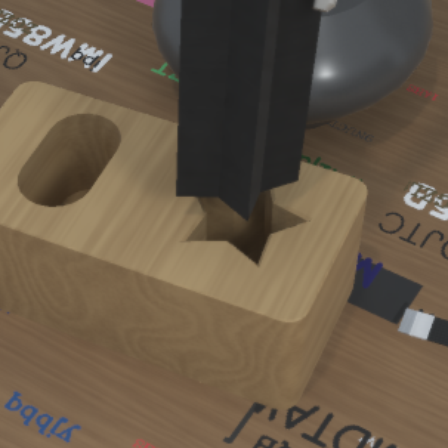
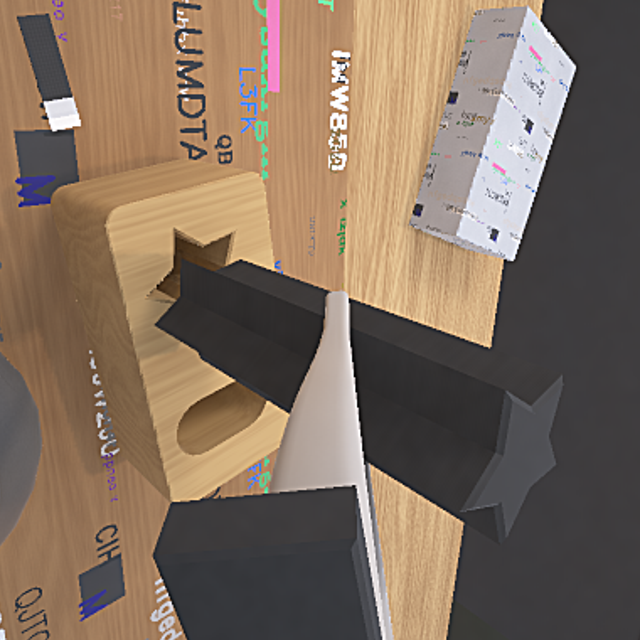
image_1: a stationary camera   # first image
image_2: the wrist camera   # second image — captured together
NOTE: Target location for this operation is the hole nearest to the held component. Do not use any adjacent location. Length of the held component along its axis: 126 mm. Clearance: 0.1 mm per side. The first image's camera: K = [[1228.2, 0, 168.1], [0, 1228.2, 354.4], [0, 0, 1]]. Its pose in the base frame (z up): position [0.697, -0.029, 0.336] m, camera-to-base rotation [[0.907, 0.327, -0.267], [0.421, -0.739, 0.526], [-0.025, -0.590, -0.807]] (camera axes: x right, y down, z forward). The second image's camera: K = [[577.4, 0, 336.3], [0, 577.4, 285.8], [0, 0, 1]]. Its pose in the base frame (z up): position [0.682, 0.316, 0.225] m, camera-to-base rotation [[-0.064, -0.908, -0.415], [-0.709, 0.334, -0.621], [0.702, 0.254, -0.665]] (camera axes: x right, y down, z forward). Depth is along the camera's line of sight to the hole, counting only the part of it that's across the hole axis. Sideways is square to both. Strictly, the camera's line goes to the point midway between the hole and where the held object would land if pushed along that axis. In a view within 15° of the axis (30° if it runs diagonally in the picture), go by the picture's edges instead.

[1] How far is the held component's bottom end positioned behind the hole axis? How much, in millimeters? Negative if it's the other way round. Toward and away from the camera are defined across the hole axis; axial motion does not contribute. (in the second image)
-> -0.1

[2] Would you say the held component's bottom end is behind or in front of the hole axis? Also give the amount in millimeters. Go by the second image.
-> in front, 0.1 mm

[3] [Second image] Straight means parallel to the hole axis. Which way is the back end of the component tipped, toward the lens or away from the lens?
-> Toward the lens

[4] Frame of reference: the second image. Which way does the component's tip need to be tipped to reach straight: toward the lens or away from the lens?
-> Toward the lens, by 2.3°.

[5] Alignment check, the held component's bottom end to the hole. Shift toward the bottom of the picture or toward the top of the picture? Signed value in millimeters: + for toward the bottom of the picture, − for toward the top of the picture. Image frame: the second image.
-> -7.7

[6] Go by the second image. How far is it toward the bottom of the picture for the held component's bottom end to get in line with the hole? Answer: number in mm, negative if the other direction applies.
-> -7.7
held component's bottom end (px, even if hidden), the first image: x=232, y=177
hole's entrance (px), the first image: x=242, y=214
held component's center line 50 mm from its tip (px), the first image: x=242, y=50
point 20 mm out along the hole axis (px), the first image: x=243, y=169
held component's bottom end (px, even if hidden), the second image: x=205, y=303
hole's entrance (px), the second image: x=200, y=277
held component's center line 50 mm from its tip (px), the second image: x=293, y=346
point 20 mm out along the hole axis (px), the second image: x=232, y=291
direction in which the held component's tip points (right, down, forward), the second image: [-0.68, -0.23, 0.69]
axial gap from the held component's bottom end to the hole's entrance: 9.4 mm
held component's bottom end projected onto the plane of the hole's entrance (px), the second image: x=190, y=296
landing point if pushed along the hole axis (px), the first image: x=232, y=197
